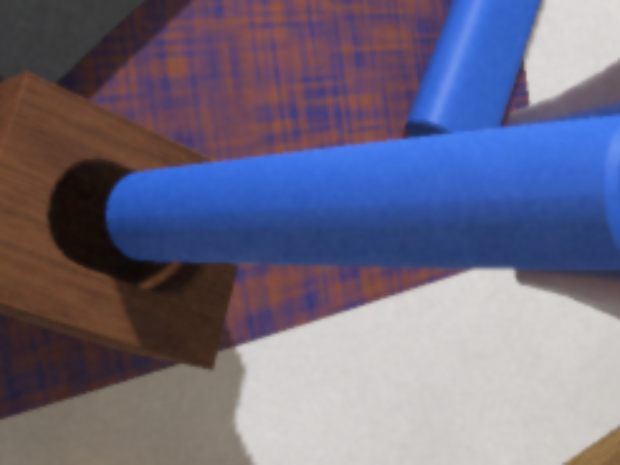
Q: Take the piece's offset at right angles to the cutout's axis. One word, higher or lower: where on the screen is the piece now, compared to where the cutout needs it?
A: higher
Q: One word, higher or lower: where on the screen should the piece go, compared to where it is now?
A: lower
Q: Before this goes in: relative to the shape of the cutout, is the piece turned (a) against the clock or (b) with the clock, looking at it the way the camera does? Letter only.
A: a
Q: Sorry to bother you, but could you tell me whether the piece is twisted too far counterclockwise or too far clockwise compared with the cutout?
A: Counterclockwise
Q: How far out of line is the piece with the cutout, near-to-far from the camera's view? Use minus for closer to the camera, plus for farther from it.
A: +9.5 mm
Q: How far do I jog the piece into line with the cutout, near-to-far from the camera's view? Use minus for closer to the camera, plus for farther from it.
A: -9.5 mm
